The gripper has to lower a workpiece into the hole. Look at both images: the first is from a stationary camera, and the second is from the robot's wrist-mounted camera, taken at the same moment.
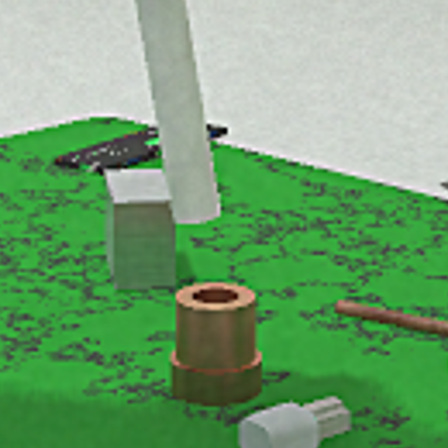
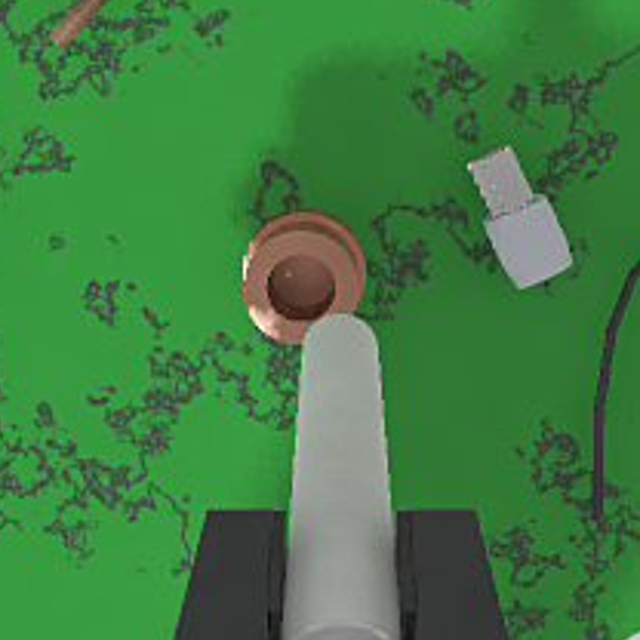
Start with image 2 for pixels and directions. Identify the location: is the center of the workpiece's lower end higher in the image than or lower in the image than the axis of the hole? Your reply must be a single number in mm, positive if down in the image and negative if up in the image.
7.7

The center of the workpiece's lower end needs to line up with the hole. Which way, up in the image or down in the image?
Up

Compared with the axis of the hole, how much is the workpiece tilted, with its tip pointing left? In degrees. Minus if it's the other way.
0

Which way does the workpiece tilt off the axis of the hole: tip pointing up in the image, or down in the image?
Up

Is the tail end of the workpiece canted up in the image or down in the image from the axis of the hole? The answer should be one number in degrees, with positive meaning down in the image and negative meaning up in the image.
9
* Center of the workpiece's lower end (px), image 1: [197, 215]
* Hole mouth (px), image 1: [215, 295]
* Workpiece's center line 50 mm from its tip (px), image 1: [172, 70]
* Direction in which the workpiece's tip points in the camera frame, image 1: [0.16, 0.94, 0.28]
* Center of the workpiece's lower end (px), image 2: [340, 349]
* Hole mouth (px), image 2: [301, 288]
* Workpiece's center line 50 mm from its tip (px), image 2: [340, 455]
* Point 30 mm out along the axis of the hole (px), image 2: [296, 311]
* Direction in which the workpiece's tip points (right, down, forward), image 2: [0.01, -0.40, 0.91]
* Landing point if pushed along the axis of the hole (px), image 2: [340, 320]
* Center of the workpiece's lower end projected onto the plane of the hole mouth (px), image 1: [198, 306]

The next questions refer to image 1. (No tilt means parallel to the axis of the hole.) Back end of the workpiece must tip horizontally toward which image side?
Right

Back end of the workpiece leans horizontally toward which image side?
Left
